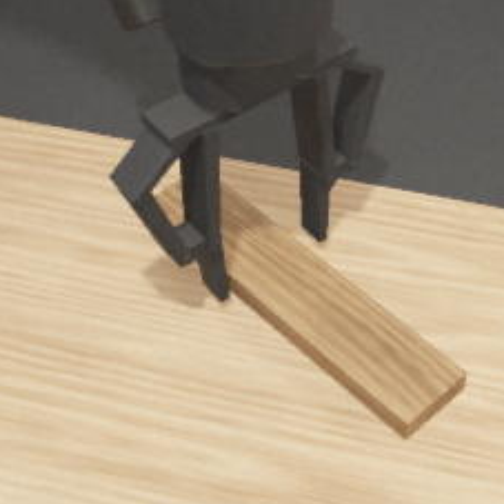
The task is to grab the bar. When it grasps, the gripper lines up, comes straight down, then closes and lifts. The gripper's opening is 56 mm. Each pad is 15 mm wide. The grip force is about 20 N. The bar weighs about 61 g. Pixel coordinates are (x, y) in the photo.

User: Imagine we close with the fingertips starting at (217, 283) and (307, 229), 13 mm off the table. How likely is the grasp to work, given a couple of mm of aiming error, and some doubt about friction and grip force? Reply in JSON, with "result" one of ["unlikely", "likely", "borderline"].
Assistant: {"result": "borderline"}
